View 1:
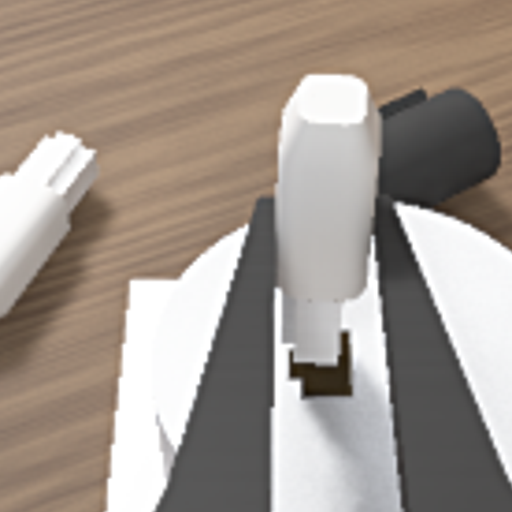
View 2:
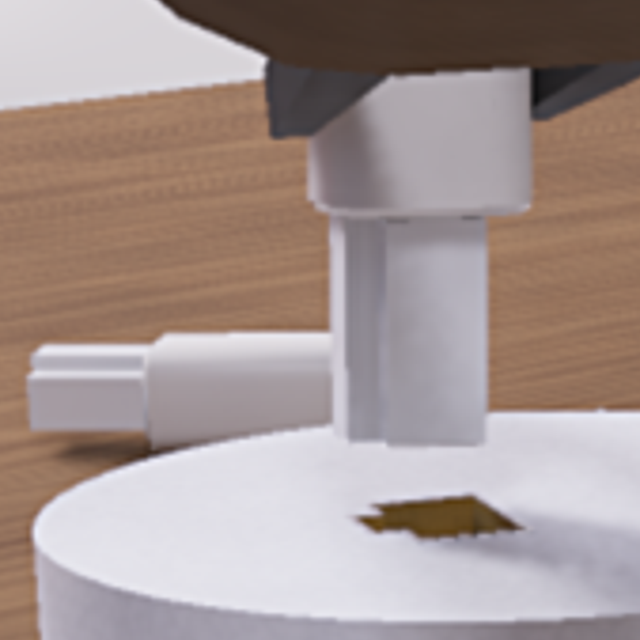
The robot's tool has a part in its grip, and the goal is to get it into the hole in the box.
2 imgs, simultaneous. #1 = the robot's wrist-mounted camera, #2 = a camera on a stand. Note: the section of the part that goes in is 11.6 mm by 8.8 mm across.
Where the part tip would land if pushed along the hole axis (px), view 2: (423, 515)
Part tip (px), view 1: (317, 335)
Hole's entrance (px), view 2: (447, 517)
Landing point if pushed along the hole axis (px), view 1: (317, 357)
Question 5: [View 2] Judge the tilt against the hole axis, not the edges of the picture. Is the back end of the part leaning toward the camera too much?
No
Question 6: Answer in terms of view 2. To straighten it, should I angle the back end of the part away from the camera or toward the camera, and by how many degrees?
Toward the camera, 4 degrees
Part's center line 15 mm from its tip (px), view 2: (418, 210)
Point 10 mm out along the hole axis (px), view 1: (327, 321)
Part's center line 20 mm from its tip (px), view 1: (323, 238)
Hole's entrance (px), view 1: (326, 363)
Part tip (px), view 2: (420, 437)
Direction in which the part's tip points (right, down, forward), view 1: [-0.04, 0.77, 0.64]
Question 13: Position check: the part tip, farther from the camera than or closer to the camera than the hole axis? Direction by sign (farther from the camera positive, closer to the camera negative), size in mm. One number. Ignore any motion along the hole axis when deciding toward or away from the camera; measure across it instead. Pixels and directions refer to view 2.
0.7
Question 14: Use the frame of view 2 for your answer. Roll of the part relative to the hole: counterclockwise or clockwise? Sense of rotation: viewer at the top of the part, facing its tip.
Clockwise
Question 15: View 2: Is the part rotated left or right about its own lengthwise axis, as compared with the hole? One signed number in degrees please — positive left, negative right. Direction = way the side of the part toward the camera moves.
5
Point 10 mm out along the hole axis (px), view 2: (442, 369)
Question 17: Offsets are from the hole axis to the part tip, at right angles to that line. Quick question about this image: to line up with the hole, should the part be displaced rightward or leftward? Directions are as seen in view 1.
It should be displaced rightward.
